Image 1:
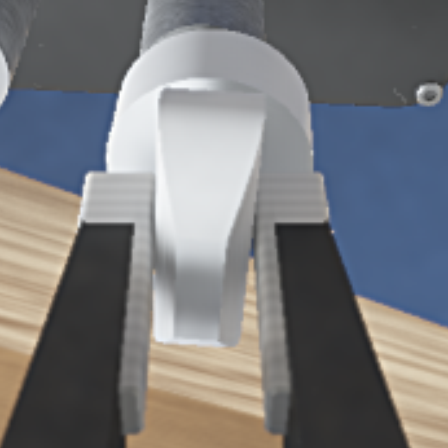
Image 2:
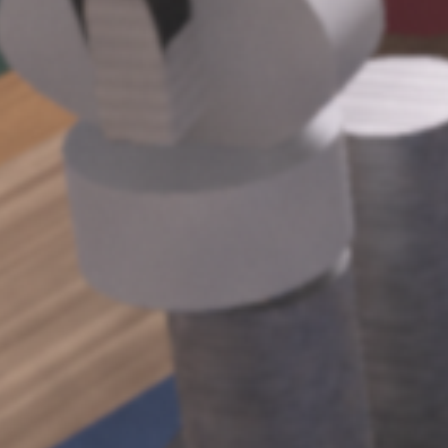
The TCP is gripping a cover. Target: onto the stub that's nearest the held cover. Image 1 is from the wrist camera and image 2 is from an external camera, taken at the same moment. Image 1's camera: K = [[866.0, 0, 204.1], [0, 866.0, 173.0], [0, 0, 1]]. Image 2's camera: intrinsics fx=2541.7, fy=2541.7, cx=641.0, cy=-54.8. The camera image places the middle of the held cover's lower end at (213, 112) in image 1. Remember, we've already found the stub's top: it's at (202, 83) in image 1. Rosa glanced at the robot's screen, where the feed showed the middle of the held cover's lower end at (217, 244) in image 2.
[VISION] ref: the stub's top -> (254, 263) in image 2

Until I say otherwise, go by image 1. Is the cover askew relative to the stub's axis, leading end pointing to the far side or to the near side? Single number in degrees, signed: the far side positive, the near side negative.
0
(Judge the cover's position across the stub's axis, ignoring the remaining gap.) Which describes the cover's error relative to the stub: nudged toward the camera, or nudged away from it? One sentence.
It's nudged away from the camera.
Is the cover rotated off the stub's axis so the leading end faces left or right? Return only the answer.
Right
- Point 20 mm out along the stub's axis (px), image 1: (199, 164)
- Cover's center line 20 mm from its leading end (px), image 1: (206, 198)
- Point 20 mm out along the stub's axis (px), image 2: (231, 94)
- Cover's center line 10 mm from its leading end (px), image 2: (206, 157)
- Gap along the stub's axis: 0.0032 m
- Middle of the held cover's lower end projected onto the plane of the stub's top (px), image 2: (220, 270)
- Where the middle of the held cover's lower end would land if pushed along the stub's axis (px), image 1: (214, 100)
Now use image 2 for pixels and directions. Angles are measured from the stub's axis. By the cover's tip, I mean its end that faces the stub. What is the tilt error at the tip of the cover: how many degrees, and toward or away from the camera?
2° toward the camera
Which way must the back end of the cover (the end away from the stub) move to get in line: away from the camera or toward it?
Toward it
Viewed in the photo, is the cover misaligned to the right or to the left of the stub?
Left
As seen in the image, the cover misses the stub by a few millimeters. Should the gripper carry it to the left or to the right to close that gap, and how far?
To the right, 3.6 mm
